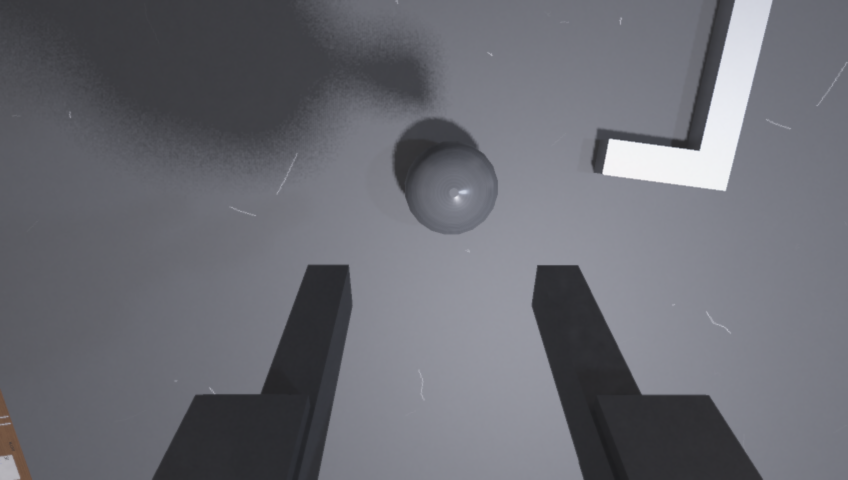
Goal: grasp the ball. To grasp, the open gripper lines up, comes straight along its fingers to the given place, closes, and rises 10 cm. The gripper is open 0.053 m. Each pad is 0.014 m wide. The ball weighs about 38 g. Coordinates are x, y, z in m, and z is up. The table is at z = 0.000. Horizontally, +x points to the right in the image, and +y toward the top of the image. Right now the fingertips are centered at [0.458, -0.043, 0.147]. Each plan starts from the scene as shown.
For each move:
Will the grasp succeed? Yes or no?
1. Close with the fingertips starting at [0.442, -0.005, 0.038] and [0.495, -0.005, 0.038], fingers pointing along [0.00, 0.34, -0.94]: No
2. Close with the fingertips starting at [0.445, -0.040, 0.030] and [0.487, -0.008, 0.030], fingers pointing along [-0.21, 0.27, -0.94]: Yes
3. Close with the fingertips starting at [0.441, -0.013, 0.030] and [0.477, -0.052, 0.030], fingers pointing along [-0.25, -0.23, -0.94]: Yes
